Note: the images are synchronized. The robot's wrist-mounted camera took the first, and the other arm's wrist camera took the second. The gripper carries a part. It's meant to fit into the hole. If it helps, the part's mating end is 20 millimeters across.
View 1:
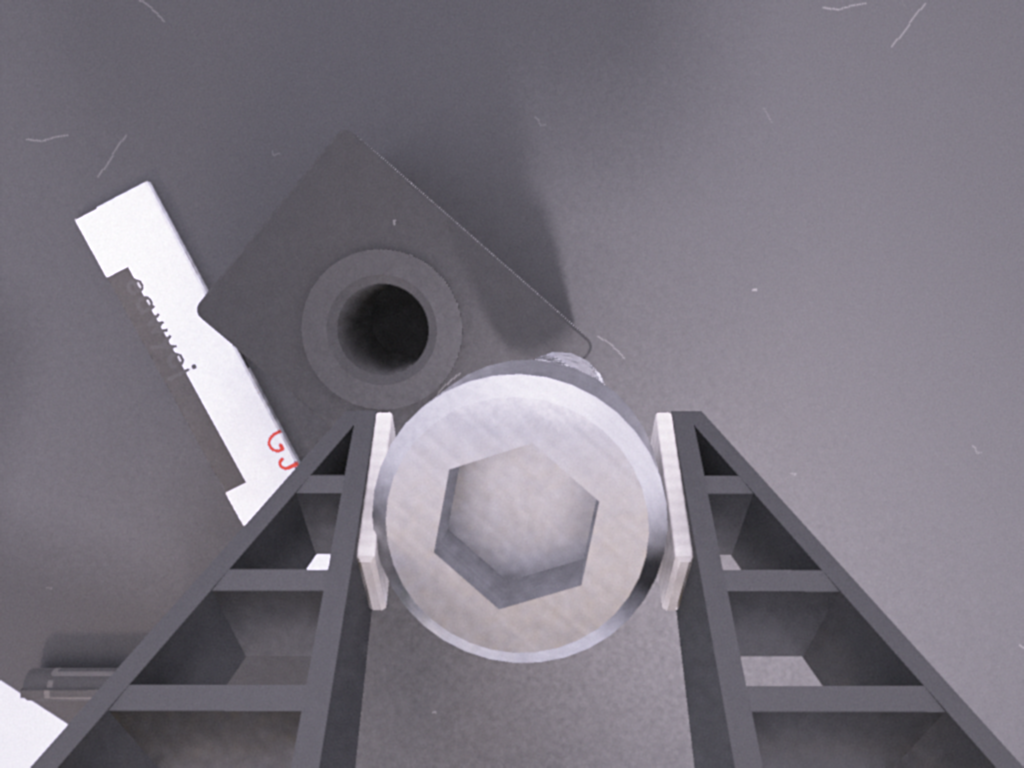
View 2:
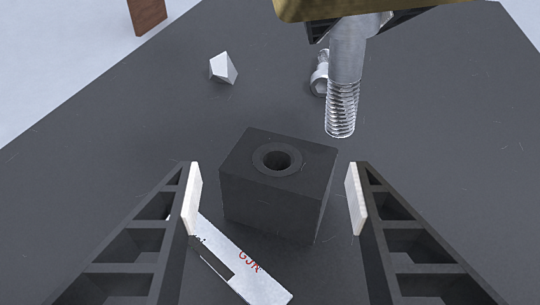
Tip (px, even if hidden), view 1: (559, 400)
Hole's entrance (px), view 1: (381, 330)
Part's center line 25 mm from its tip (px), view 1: (551, 421)
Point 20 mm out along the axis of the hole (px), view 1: (366, 336)
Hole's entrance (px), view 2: (277, 158)
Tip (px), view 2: (339, 129)
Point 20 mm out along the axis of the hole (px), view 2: (278, 136)
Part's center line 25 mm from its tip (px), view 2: (342, 99)
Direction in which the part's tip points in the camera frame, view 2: [0.07, 0.72, 0.69]
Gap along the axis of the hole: 25 mm
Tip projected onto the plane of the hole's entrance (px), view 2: (333, 157)
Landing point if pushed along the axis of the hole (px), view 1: (553, 384)
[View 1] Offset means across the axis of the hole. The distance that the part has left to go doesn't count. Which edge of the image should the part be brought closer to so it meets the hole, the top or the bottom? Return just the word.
top
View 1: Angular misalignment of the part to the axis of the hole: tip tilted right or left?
Right
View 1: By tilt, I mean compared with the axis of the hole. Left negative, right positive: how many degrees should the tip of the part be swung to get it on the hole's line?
-5.8°
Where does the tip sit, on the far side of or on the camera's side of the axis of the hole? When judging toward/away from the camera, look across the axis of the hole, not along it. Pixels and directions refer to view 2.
Far side
